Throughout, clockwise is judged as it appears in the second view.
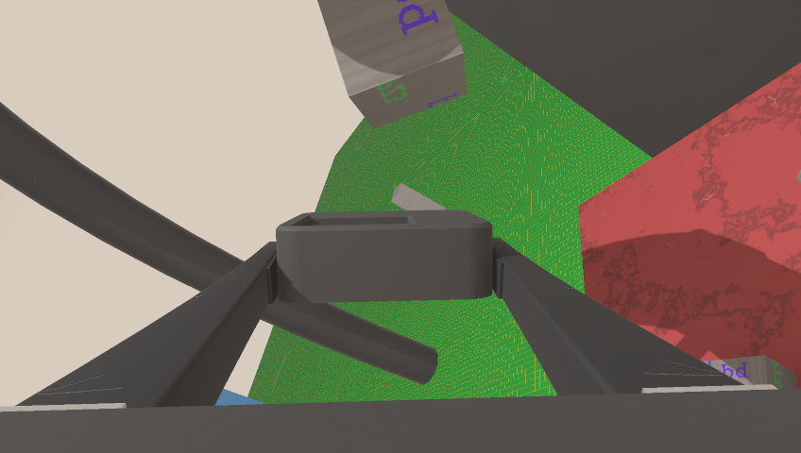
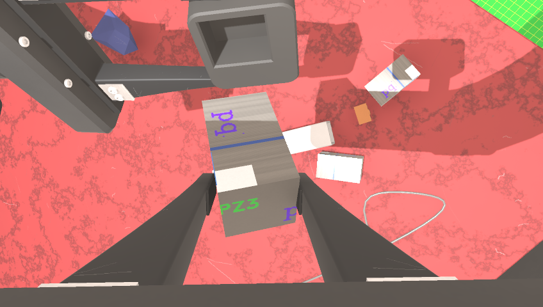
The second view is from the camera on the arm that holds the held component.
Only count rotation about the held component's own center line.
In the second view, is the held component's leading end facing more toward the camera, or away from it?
Away
